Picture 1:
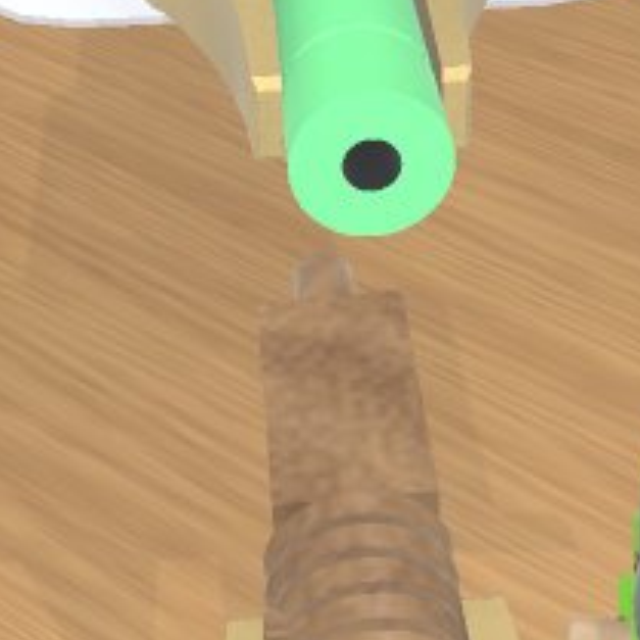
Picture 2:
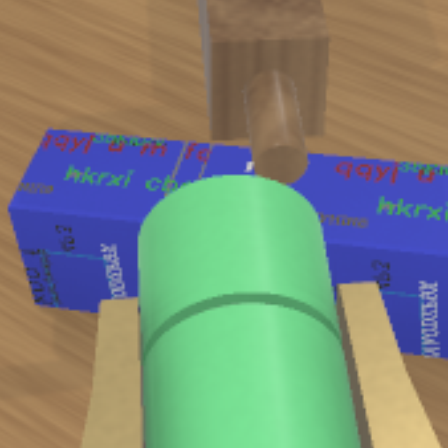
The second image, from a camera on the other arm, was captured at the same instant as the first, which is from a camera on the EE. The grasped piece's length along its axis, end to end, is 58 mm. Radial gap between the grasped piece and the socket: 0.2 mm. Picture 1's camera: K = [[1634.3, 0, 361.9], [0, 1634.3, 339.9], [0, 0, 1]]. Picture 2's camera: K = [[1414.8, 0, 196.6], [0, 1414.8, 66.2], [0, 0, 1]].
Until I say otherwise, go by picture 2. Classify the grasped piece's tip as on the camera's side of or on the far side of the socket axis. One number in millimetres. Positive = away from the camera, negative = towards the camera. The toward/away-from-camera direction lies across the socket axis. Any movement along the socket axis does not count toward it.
3.1

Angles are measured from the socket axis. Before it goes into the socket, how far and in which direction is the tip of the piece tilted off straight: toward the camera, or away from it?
1.9° toward the camera
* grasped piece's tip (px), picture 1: (322, 274)
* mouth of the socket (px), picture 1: (371, 165)
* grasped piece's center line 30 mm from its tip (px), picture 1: (361, 579)
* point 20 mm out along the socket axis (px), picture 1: (401, 317)
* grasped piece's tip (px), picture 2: (281, 166)
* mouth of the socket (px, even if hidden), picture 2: (230, 242)
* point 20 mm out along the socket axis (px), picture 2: (210, 63)
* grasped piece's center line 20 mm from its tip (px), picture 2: (257, 16)
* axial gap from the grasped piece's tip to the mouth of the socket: 10.3 mm
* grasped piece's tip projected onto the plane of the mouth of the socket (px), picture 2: (296, 265)
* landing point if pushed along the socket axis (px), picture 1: (312, 199)

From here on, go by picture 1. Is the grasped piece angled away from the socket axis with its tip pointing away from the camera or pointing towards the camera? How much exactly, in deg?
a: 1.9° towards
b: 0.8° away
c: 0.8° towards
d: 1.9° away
a
